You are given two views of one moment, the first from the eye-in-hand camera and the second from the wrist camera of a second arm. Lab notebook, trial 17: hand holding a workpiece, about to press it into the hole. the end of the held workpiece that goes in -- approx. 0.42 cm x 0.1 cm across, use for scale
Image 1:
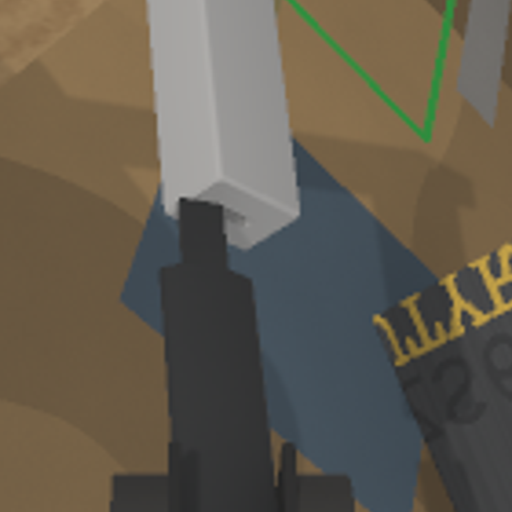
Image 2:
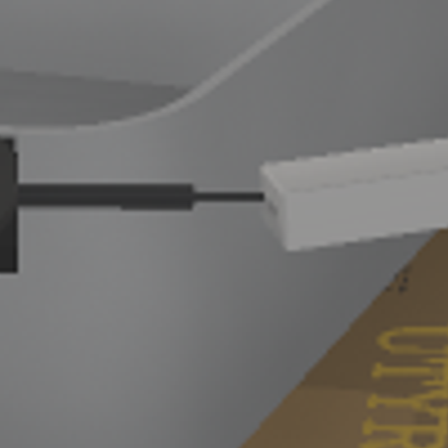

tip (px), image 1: (199, 204)
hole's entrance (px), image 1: (233, 216)
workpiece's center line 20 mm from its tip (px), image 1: (215, 373)
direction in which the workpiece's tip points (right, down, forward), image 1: [-0.08, -0.82, 0.57]
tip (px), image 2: (261, 197)
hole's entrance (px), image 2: (272, 208)
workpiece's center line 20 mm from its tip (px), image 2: (106, 196)
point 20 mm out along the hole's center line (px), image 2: (118, 230)
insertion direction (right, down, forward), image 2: [0.97, -0.13, 0.19]
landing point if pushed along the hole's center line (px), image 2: (263, 197)
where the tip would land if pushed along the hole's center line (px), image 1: (199, 201)

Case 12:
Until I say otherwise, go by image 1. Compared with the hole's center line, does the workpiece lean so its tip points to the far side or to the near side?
far side

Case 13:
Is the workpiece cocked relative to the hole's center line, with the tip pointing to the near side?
no

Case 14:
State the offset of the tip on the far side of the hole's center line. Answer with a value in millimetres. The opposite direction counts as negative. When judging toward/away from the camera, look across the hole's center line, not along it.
-3.1

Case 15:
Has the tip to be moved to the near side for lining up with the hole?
no

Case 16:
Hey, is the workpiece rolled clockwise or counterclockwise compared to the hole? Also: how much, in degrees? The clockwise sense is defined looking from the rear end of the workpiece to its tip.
Hard to tell from this view: probably between 15° counterclockwise and 50° counterclockwise. I'd look again from closer, or from another side.

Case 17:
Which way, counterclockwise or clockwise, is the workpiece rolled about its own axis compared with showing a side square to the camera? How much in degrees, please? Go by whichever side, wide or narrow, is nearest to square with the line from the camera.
Unclear from this view: somewhere between 35° clockwise and 1° counterclockwise. A closer look or another angle would help.

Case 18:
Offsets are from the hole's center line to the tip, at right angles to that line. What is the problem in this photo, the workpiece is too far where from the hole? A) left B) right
A

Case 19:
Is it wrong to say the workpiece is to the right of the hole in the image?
Yes
